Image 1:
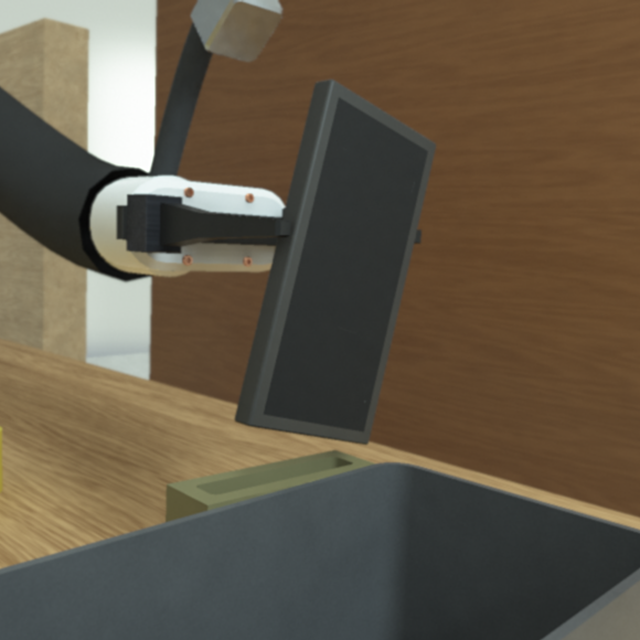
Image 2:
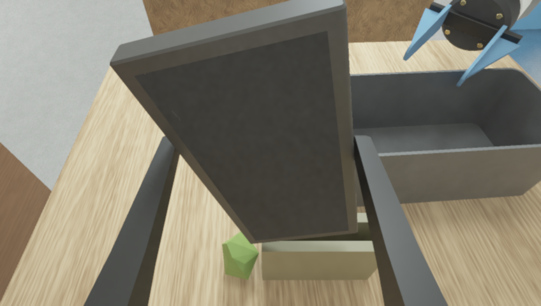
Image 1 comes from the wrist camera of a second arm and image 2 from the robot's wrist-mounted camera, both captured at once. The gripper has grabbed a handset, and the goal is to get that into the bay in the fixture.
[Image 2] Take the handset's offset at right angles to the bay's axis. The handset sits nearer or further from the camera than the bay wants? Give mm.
Nearer, 10.0 mm.

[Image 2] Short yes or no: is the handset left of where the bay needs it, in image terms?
Yes

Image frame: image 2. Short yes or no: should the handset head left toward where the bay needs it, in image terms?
No

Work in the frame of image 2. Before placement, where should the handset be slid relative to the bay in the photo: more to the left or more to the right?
It should be slid more to the right.

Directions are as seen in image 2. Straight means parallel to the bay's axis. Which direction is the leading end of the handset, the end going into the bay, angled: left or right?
right

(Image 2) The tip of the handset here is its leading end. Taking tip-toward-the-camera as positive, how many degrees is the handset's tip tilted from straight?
-6 degrees

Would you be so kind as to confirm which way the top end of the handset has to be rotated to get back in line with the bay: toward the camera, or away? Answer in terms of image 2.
Away
